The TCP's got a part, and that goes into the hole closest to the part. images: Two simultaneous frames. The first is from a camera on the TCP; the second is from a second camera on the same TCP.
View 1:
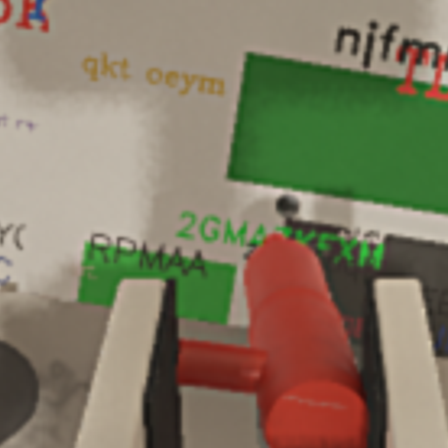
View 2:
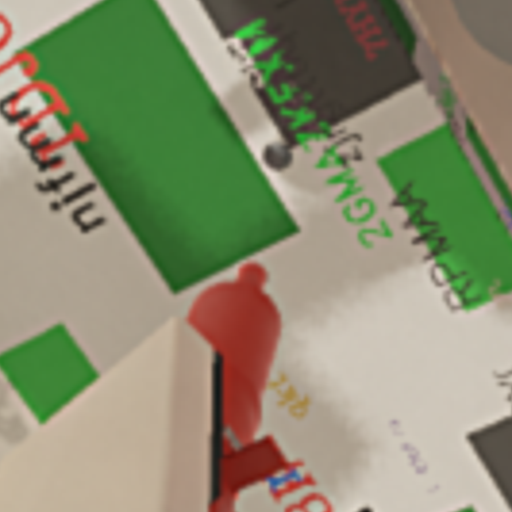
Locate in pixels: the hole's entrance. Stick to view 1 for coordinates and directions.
(287, 205)
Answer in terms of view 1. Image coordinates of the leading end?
(274, 244)
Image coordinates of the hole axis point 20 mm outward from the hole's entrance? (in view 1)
(291, 230)
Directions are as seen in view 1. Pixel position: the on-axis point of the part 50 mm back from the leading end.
(303, 366)
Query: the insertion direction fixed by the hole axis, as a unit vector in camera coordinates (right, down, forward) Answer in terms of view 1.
[-0.04, -0.29, 0.96]
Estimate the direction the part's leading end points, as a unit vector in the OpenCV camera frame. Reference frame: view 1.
[-0.08, -0.34, 0.94]
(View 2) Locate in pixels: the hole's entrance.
(277, 156)
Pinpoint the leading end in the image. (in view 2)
(252, 275)
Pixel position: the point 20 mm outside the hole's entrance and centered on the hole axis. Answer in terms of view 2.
(257, 212)
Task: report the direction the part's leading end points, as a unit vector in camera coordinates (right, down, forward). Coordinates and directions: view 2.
[0.14, -0.46, 0.88]
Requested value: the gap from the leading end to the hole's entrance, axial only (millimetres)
33 mm
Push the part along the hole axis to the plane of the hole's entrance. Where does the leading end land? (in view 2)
(286, 176)
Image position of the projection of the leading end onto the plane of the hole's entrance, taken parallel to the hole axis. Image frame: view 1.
(270, 200)
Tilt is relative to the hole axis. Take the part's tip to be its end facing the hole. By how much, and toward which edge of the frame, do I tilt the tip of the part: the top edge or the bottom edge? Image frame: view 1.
3.2° toward the bottom edge
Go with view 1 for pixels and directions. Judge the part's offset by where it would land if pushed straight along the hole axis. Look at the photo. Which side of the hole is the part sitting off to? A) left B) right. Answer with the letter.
A
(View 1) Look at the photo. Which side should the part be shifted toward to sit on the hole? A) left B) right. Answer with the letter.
B
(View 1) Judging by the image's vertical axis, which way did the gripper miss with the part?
Up
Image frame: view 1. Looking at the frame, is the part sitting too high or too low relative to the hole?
Too high
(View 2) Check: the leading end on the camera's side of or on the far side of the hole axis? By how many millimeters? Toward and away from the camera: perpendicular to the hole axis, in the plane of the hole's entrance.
Far side, 2 mm
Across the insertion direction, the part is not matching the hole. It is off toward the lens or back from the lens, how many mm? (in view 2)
Back from the lens, 2 mm.
